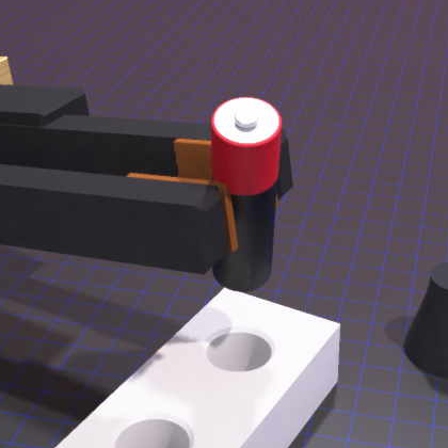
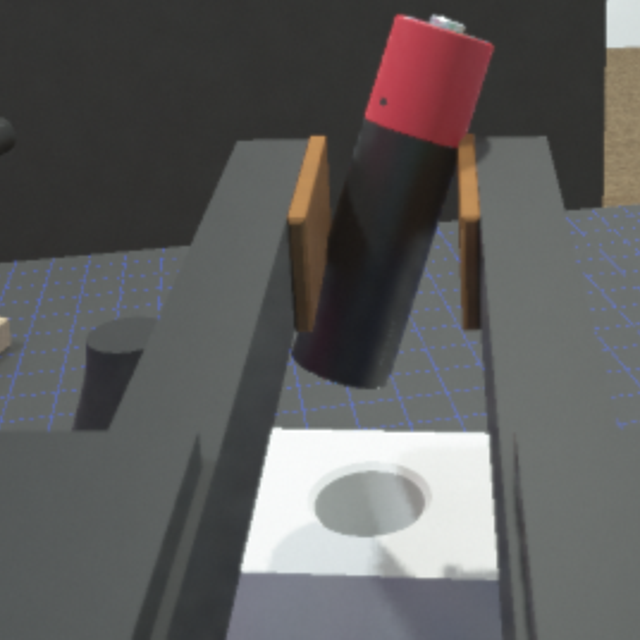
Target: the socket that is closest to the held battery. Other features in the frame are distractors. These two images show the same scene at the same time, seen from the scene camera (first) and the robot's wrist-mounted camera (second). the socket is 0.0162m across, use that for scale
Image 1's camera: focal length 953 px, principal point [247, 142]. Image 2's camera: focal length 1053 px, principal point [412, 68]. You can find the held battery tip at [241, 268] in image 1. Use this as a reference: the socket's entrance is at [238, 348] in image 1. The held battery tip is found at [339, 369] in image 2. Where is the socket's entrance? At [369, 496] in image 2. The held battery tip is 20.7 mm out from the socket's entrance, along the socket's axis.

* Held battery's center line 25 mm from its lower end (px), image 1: [243, 200]
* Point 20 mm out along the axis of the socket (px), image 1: [238, 279]
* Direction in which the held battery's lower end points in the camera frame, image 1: [-0.02, 0.70, 0.72]
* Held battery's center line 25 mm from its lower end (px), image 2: [392, 199]
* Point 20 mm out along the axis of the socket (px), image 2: [365, 370]
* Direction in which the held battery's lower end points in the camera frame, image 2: [-0.30, 0.95, 0.02]
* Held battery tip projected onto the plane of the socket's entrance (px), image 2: [344, 500]
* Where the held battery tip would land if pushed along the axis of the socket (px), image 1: [242, 339]
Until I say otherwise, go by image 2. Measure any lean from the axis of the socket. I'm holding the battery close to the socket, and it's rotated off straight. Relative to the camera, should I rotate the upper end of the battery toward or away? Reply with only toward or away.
toward
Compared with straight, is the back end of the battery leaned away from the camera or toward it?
Away from the camera
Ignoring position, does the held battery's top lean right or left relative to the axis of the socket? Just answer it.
Right
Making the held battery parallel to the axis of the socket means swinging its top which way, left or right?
Left
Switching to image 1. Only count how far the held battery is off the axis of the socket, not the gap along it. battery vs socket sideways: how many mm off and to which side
1 mm, right
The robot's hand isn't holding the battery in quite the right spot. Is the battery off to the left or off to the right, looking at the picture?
It's off to the right.
